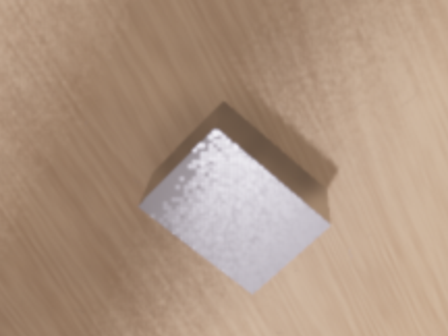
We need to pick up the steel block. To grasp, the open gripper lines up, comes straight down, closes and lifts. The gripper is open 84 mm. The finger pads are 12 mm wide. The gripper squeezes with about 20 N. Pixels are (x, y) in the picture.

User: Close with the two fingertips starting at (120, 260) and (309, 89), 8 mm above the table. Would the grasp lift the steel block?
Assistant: Yes
